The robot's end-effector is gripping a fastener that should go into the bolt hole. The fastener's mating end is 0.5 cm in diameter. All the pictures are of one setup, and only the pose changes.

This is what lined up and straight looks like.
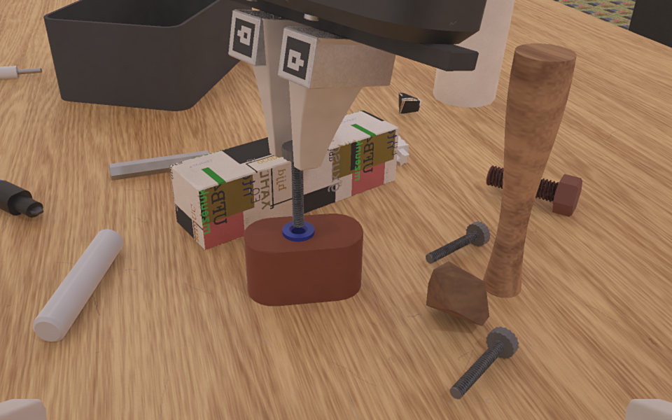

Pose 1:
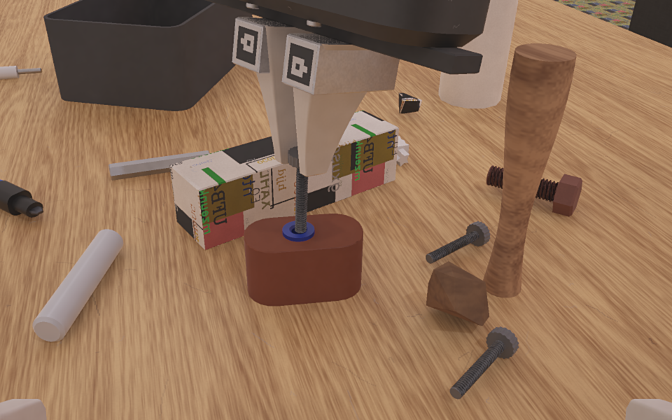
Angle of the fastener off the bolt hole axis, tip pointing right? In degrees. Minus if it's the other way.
-2.2
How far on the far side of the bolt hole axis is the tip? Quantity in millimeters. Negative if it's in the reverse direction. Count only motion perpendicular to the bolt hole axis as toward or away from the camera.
-1

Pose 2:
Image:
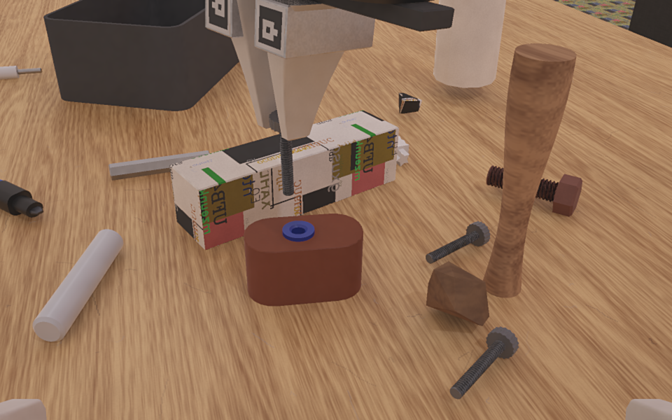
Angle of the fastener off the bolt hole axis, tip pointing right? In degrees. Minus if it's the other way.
1.2
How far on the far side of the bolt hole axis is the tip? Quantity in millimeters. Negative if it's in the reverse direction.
7

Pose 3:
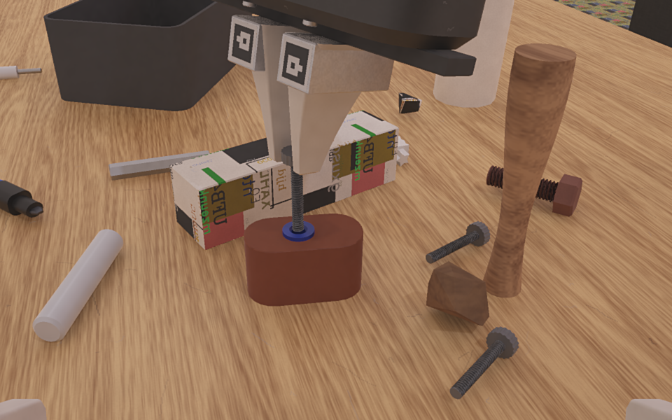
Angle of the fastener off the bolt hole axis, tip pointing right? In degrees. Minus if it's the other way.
0.2
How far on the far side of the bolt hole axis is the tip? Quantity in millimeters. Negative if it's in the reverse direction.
0

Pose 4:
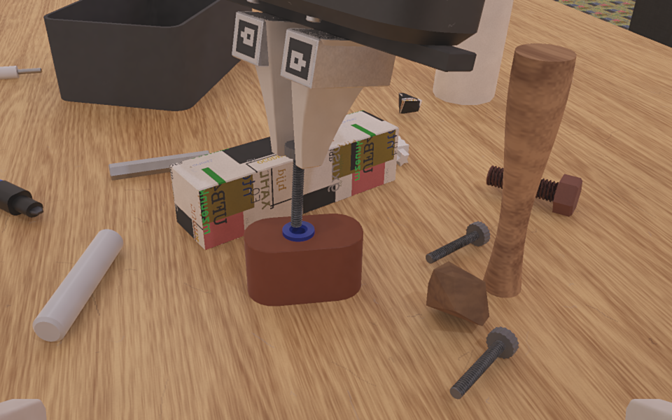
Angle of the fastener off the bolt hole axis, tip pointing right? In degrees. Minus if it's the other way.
-3.1
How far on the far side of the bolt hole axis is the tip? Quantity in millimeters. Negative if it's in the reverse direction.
3

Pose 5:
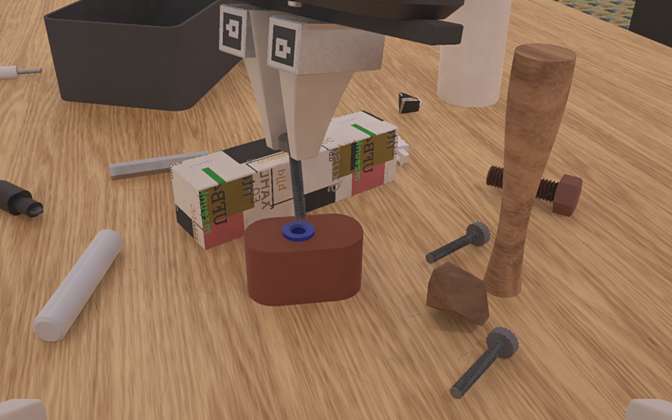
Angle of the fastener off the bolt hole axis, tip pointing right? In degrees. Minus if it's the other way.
3.9
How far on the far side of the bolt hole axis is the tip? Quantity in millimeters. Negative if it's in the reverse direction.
1

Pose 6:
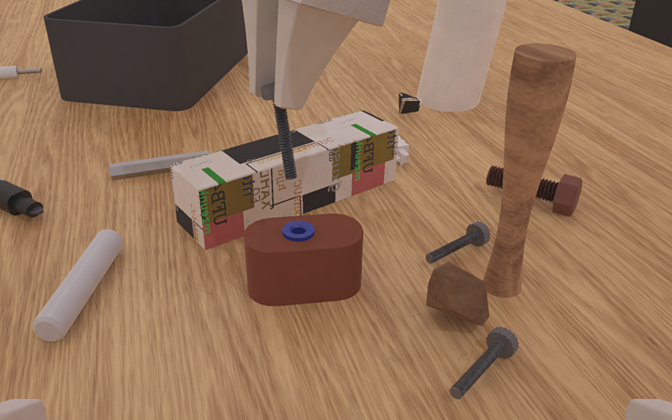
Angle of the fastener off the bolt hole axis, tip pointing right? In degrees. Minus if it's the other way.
7.4
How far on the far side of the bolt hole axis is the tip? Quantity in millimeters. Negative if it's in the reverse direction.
-7

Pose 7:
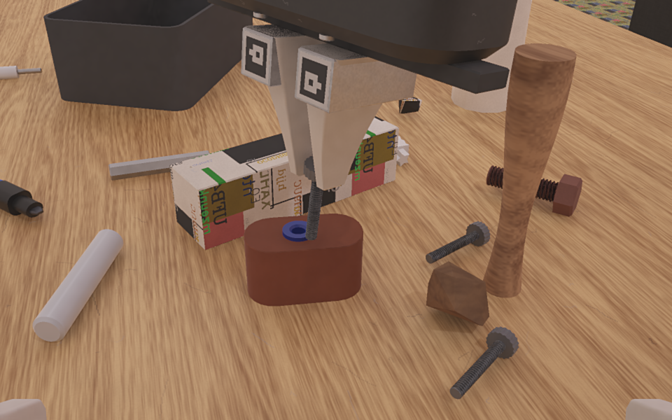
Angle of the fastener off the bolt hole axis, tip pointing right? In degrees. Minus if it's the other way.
-5.4
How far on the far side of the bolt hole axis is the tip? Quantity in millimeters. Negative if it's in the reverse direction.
-9
